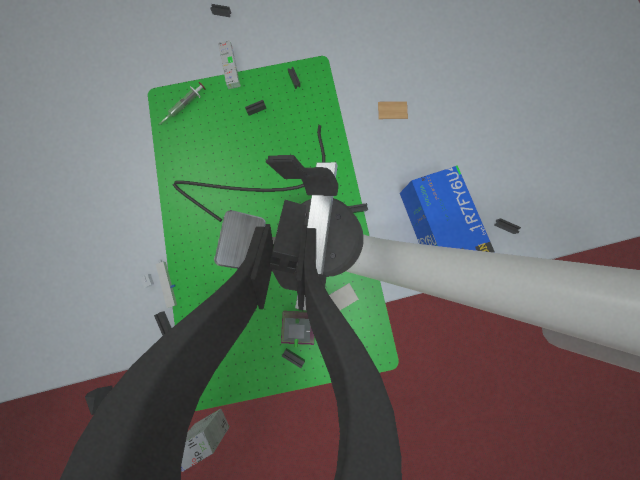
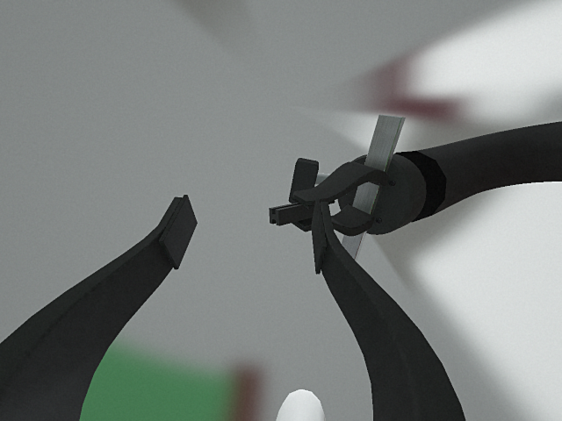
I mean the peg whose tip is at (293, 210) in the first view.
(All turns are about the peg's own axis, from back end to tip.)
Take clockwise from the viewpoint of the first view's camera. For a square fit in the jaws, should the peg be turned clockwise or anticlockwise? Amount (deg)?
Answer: 17° anticlockwise
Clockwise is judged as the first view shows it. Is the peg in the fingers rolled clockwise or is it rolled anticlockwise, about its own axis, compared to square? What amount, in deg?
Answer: 17° clockwise
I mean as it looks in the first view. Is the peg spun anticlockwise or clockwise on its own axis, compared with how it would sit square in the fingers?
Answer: Clockwise
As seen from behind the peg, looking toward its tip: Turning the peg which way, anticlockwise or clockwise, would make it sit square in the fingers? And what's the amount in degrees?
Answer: 17° anticlockwise
